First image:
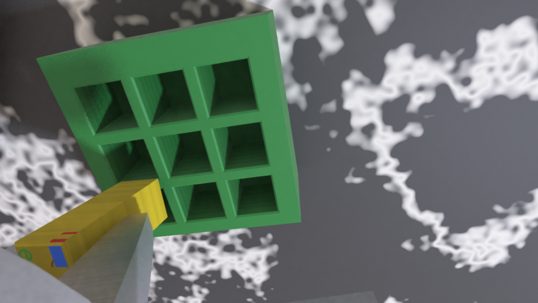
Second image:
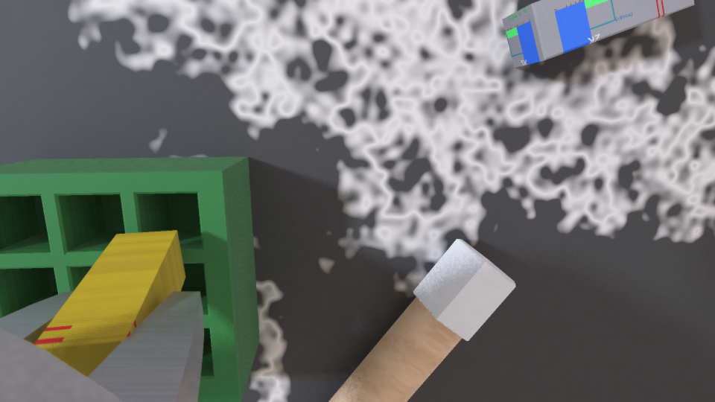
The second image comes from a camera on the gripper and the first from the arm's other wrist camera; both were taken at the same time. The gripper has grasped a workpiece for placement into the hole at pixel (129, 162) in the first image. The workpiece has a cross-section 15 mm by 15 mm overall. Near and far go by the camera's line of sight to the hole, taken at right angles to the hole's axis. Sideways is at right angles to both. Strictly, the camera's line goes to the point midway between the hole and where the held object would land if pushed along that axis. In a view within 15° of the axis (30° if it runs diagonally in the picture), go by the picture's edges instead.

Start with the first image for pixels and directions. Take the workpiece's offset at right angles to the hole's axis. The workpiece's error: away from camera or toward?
Away from the camera.
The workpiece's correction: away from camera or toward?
Toward the camera.
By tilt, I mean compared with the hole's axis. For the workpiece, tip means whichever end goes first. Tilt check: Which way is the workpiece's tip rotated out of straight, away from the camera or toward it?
The tip is rotated 2.4° away from the camera.
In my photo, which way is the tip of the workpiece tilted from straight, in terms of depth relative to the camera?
Away from the camera
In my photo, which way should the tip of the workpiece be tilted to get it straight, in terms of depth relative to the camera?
Toward the camera
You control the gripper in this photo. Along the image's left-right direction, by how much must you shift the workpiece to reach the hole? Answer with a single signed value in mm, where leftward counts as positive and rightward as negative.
+12 mm
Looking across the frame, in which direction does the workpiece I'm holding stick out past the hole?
To the right.
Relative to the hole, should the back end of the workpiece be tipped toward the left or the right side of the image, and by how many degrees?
Toward the right side, 13.1 degrees
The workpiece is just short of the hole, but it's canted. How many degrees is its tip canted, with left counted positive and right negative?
-13.1°
